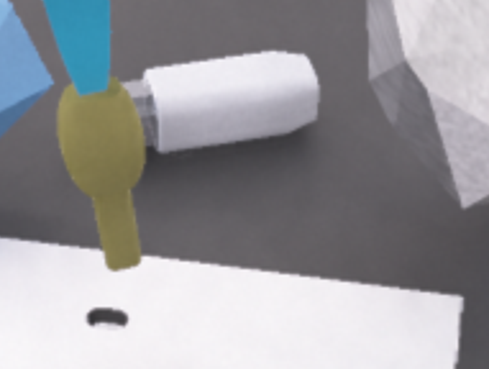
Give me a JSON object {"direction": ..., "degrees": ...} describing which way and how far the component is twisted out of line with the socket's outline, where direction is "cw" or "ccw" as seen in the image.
{"direction": "ccw", "degrees": 24}
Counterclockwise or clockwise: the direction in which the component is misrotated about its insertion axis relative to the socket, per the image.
counterclockwise
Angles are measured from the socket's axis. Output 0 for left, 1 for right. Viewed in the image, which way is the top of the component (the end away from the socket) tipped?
0
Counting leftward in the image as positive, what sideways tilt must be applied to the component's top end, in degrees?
-6°
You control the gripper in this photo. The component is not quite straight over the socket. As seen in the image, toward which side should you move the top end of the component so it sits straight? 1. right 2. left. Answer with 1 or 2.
1
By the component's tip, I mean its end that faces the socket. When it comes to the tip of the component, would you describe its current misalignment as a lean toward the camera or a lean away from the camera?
Toward
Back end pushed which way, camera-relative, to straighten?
Toward the camera.
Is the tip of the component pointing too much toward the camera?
Yes
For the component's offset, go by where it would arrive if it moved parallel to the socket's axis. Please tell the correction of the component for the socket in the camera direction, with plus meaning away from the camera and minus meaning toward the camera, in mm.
+1.0 mm
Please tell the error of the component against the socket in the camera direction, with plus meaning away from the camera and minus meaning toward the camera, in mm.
-1.0 mm
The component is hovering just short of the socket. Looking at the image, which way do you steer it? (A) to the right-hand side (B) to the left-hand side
B
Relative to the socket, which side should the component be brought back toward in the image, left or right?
Left
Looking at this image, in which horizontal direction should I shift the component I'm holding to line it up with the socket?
To the left.
